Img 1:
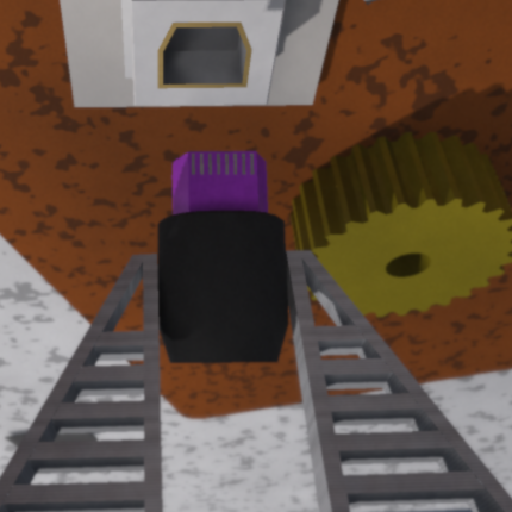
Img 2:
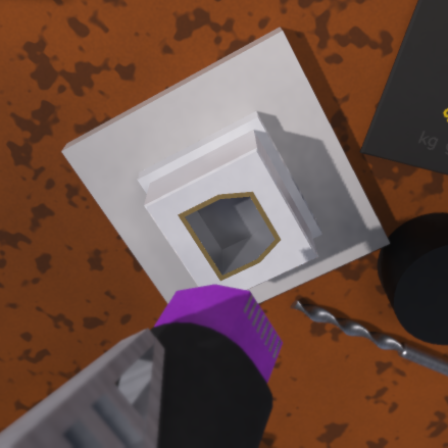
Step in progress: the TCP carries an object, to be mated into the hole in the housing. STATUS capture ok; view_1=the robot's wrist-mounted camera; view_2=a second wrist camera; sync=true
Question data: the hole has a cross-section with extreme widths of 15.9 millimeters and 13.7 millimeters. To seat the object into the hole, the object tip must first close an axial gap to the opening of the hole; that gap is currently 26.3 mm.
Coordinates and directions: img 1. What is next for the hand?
Tilt the object's rear end 4° to the right and 25° nearer to the camera, pivoting on its leading end. Move the object 0.7 mm to the left and 1.5 mm nearer to the camera. Then guide it straight in.
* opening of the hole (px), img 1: (204, 56)
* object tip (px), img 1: (218, 162)
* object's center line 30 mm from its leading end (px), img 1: (223, 341)
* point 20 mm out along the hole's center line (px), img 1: (211, 130)
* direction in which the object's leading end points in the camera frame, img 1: [-0.01, -0.98, 0.20]
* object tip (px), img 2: (232, 320)
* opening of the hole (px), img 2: (233, 232)
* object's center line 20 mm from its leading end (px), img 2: (180, 428)
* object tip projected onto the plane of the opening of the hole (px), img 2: (229, 238)
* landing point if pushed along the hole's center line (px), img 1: (208, 62)

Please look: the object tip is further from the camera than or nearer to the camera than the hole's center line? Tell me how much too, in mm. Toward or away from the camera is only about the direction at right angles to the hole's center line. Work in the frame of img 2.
further, 1.4 mm
